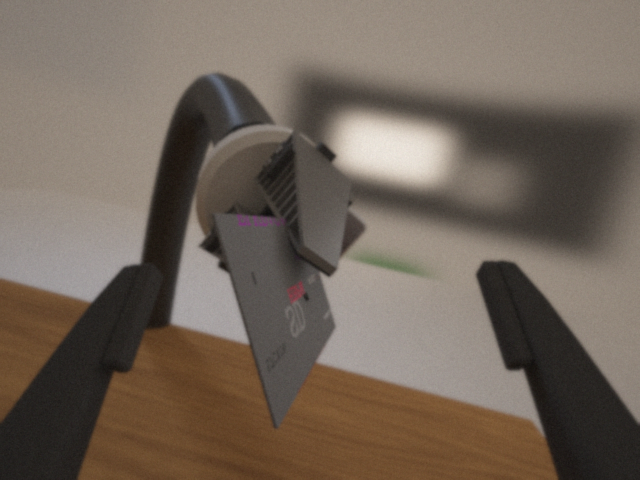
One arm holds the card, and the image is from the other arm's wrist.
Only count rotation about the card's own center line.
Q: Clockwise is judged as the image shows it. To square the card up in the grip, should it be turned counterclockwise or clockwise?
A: counterclockwise
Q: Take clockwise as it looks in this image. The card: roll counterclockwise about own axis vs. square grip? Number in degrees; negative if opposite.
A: -30
